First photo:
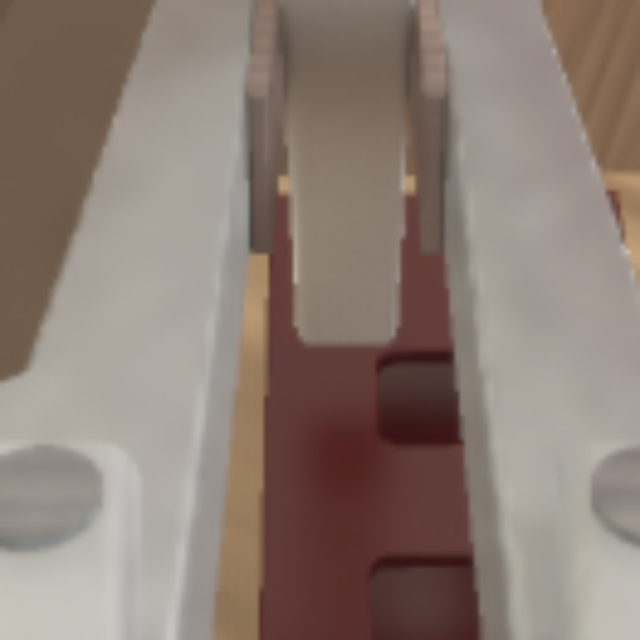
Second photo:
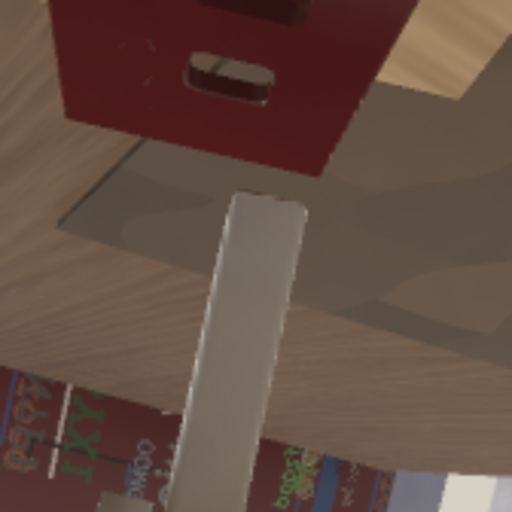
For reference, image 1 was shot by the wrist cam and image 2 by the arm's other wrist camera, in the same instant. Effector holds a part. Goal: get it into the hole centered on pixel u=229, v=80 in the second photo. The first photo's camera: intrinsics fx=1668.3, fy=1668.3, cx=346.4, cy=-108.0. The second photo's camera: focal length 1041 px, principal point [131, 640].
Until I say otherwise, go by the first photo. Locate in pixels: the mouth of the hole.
[429, 396]
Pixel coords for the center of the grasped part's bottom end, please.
[346, 301]
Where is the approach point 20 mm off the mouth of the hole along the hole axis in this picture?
[437, 259]
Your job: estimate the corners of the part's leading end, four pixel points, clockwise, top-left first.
[303, 261], [389, 261], [391, 342], [302, 342]
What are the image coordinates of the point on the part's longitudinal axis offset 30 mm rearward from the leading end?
[346, 107]
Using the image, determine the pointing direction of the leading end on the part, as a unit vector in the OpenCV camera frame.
[0.00, 0.64, 0.77]
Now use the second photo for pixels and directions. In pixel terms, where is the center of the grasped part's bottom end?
[266, 211]
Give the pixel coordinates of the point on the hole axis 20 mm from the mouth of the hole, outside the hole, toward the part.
[187, 268]
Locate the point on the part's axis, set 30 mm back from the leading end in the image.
[210, 476]
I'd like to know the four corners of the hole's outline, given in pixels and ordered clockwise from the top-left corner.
[190, 51], [276, 71], [265, 106], [185, 88]
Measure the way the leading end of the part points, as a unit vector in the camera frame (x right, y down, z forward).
[0.21, -0.98, 0.04]
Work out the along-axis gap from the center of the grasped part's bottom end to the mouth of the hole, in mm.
11.7 mm
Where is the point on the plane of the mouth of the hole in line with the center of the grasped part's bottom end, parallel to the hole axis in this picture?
[291, 102]
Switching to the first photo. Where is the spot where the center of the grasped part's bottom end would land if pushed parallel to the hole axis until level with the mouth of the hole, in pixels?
[346, 378]
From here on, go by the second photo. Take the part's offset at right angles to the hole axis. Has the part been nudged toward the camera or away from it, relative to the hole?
Away from it
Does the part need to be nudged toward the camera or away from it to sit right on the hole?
Toward it
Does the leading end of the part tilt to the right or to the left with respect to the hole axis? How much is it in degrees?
0°
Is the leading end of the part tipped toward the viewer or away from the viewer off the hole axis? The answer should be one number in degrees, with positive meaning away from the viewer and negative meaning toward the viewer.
8
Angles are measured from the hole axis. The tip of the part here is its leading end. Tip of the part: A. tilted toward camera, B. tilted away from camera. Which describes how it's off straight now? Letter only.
B
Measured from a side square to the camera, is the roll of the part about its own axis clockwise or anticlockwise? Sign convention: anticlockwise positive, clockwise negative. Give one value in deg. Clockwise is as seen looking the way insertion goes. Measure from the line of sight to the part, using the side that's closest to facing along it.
-5
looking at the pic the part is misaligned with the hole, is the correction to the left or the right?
to the left
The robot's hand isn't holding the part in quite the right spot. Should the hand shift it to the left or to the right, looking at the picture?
It should shift it to the left.
